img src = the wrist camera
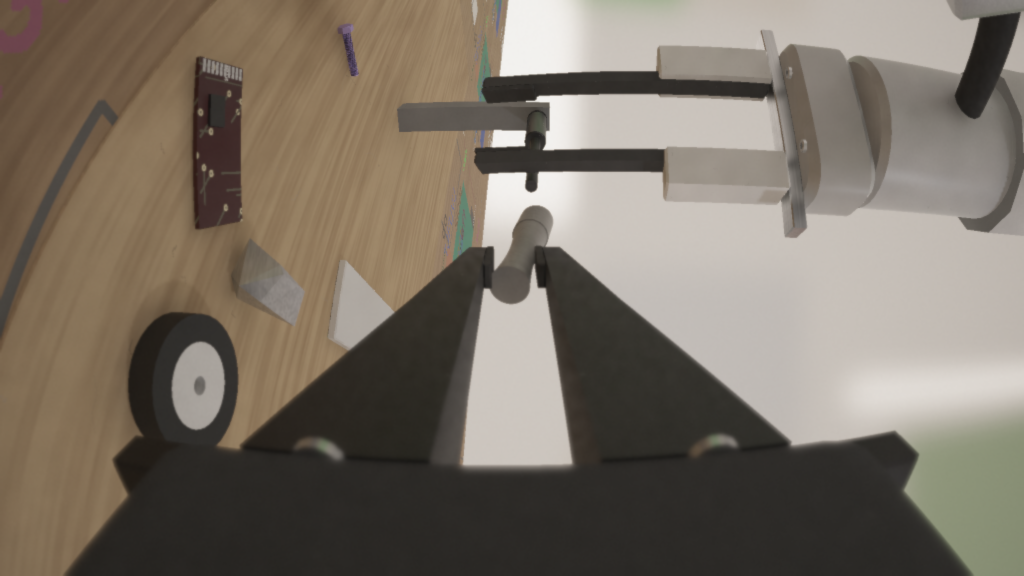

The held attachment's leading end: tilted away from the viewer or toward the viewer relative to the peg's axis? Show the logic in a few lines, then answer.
If it were straight, the held attachment would be seen about 26° from end-on
It's seen about 20° from end-on
Its tail end leans 26 - 20 = 6° toward the viewer, so its leading end points away from the viewer
Answer: Away
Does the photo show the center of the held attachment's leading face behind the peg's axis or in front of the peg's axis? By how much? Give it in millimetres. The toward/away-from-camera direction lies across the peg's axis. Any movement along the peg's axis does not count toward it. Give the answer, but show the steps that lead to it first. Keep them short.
Leading end at (536, 220), peg at (531, 186)
Gap along the axis ≈ 26.7 mm
Pushed straight on, it lands at (538, 191)
Its miss has a component of 4.8 px away from the viewer
Scale that way ≈ 2.3 px/mm
Offset = 4.8 / 2.3 = 2.1 mm
Answer: 2.1 mm behind
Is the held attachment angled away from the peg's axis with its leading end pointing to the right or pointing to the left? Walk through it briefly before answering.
Leading end at (536, 220)
50 mm back along its center line: (511, 281)
If it were straight, that would be at (531, 301)
The difference has a component of 22.3 px to the left
At about 3.77 px/mm, that's 22.3 / 3.77 = 5.9 mm
Its tail end leans asin(5.9 / 50) = 7° that way, so its leading end points to the right
Answer: Right
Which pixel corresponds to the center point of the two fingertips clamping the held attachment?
(514, 256)
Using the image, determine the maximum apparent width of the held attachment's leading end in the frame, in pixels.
34
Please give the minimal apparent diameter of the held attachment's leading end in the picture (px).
31
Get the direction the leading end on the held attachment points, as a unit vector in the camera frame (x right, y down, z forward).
[0.18, -0.44, 0.88]
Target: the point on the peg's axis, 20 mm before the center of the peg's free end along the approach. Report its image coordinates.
(529, 206)
